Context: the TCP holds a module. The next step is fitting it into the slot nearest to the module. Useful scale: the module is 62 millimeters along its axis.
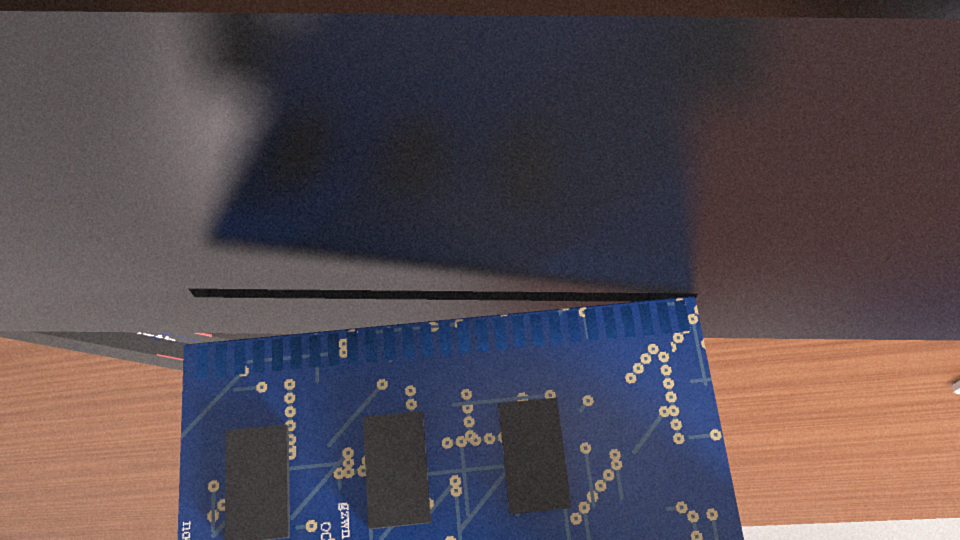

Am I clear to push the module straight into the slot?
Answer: No. Swing the module's back end 6.8° left and 5.5° toward the camera, pivoting on its leading end. Then push it straight in.
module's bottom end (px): (442, 321)
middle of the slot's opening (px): (443, 295)
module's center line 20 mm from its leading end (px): (458, 509)
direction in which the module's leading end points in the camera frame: [-0.10, -0.93, 0.36]
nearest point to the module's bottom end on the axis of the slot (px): (442, 322)
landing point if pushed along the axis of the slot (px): (443, 294)
